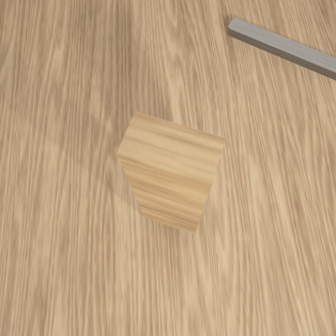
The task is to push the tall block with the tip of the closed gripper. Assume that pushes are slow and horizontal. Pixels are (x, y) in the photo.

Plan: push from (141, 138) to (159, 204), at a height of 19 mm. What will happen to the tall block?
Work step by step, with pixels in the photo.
In the photo, it goes mostly down.
The center of mass is at (172, 189). Projected to the push's height, it's at (173, 206).
The push's line passes left of the center of mass.
Pushing down, left of the center of mass, turns it counterclockwise.
Answer: It slides, and turns counterclockwise by about 30° (seen from above).
